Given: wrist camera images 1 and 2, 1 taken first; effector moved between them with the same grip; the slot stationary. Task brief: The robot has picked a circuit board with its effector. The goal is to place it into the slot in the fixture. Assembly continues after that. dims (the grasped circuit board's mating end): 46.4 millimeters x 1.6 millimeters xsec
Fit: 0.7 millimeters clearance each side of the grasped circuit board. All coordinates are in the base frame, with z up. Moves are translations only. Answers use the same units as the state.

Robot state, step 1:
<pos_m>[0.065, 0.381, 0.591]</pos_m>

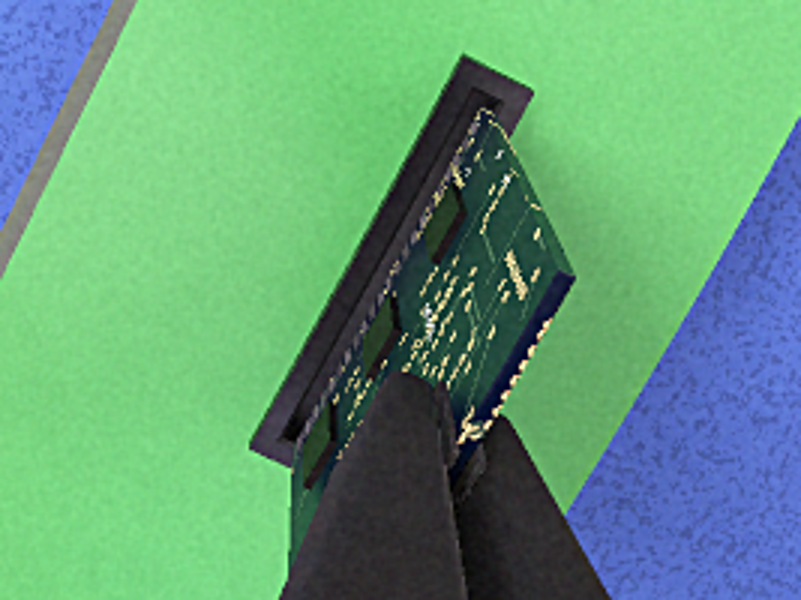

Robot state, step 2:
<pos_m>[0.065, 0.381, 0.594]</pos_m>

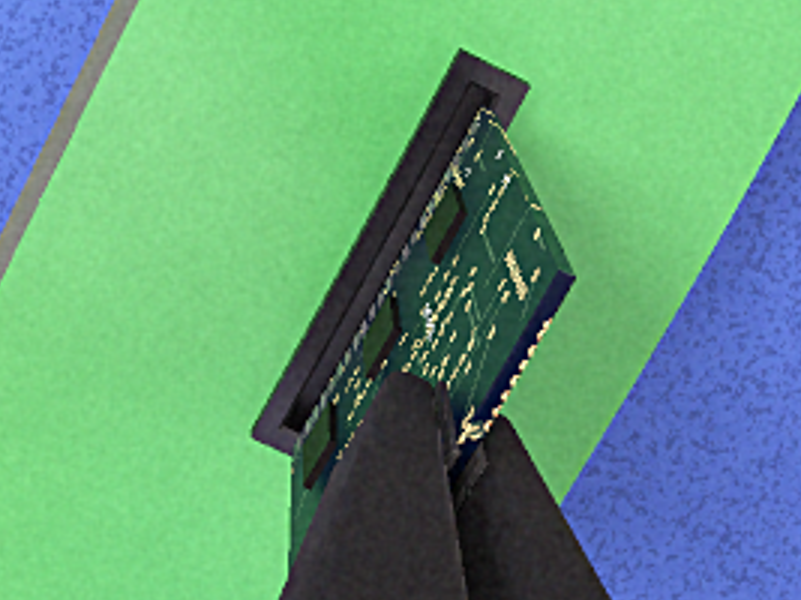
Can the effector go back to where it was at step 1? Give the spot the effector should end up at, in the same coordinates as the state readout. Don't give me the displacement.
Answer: [0.065, 0.381, 0.591]
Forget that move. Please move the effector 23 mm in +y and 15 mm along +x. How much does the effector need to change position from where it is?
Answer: [0.015, 0.023, 0.000]
